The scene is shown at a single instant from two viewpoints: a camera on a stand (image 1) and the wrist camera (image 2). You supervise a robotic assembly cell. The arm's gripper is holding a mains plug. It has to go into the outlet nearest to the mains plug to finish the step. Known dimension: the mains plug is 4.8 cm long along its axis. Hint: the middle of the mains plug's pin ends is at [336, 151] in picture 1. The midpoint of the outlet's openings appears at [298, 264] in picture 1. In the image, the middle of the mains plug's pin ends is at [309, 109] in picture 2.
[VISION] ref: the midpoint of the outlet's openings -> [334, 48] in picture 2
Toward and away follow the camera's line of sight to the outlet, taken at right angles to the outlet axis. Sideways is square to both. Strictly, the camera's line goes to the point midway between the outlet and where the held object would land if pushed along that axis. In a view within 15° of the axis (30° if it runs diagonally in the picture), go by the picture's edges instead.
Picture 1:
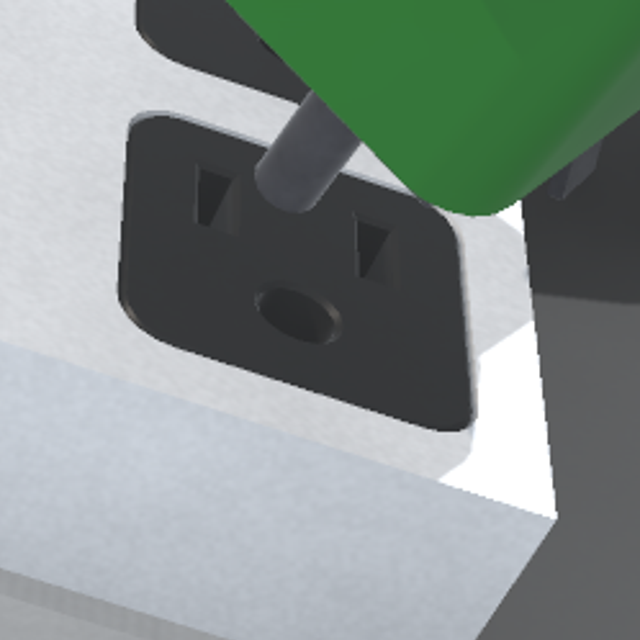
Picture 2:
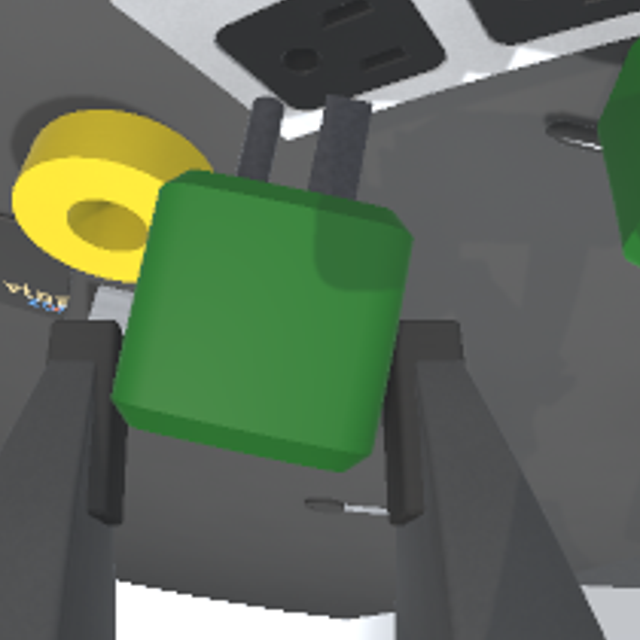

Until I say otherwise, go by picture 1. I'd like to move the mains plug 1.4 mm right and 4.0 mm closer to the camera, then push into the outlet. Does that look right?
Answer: No. That move goes the wrong way. Tilt the mains plug's back end 7 deg left and 15 deg farther from the camera, pivoting on its tip. Roll it 35 deg counterclockwise, as seen from its back end. Shift the mains plug 1.4 mm right and 4.0 mm farther from the camera. Then guide it straight in.
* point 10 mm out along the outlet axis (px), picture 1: [357, 153]
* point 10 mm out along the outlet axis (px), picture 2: [338, 101]
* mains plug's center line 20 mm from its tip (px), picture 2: [282, 242]
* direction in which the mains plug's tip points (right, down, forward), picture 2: [0.21, -0.97, 0.10]
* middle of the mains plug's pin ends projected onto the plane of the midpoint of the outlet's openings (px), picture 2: [306, 48]
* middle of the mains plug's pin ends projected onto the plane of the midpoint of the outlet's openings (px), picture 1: [267, 281]
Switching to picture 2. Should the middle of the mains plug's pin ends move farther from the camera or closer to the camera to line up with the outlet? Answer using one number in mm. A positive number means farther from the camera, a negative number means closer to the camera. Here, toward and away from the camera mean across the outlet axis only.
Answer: 0.5
